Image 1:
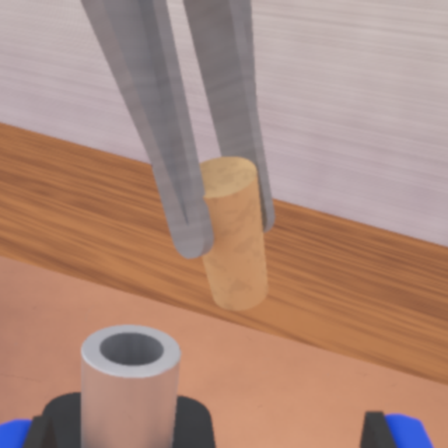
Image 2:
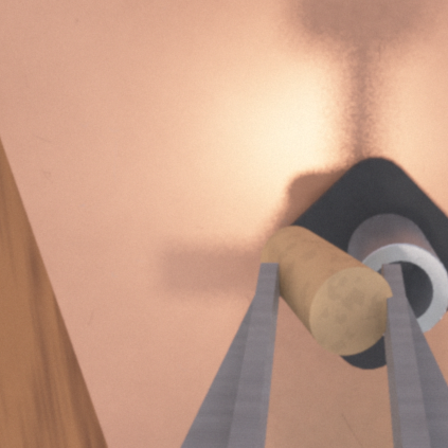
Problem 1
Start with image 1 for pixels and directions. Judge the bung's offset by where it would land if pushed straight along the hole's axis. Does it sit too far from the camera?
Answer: Yes.
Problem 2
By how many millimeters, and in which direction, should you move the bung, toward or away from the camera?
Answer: 15.4 mm toward the camera
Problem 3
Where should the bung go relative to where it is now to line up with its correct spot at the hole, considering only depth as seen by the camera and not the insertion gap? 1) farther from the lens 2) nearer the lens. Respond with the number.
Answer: 2
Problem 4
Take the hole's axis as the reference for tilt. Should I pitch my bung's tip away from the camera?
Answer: No.
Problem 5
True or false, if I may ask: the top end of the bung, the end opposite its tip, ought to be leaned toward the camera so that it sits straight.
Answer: False
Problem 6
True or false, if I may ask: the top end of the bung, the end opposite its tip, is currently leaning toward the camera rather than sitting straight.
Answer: True
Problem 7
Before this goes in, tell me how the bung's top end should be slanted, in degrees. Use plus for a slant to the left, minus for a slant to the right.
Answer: -16°
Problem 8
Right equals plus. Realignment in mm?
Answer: -29.5 mm
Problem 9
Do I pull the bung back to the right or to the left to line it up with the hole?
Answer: left
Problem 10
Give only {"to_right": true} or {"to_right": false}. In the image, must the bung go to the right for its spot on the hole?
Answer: {"to_right": false}
